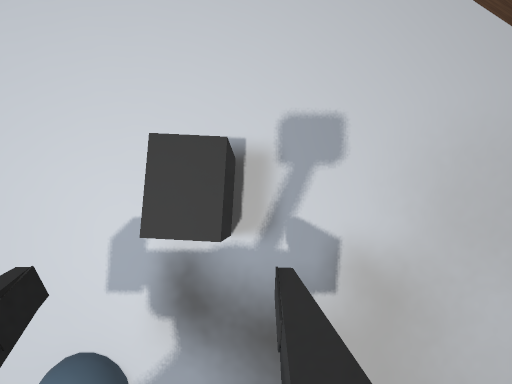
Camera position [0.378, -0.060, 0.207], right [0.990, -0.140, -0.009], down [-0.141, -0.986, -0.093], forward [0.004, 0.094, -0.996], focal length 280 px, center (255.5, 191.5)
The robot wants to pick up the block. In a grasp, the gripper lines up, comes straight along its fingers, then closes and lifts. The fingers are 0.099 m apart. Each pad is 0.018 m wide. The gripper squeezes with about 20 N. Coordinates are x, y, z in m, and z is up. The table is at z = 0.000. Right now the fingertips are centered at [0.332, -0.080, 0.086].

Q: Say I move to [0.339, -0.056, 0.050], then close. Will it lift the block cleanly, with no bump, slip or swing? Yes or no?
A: Yes

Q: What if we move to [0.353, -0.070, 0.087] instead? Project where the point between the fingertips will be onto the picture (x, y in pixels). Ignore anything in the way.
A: [202, 250]

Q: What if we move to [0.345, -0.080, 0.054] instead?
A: [203, 264]

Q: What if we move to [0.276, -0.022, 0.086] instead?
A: [17, 166]

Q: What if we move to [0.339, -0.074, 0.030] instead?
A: [199, 249]

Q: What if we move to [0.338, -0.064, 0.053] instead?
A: [186, 236]

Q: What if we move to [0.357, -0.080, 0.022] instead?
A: [230, 253]
